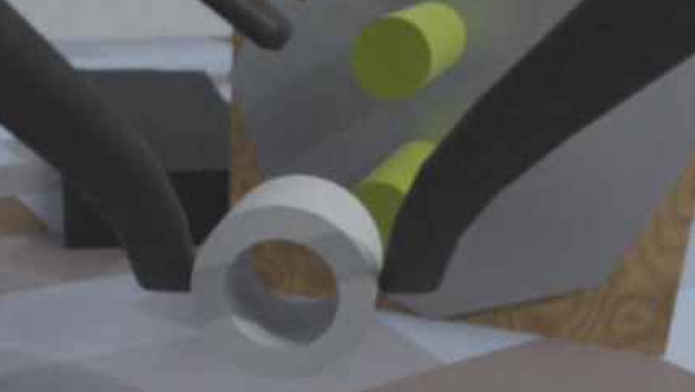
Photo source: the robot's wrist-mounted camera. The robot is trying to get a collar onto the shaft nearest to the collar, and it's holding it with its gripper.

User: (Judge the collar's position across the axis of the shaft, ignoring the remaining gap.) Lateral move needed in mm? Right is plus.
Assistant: 4 mm
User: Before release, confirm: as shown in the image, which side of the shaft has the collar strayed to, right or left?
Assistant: Left
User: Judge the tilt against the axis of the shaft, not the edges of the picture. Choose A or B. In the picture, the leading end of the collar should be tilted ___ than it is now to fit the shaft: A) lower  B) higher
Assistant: B
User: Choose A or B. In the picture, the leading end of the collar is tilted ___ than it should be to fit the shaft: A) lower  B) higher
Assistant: A
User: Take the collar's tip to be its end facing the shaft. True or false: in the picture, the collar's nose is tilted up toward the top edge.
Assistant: False
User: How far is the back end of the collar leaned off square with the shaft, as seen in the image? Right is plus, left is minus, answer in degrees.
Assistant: 10°
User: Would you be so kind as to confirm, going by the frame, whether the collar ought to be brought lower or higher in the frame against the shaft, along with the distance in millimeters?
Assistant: Lower, 3 mm
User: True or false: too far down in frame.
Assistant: False
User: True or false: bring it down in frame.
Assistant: True
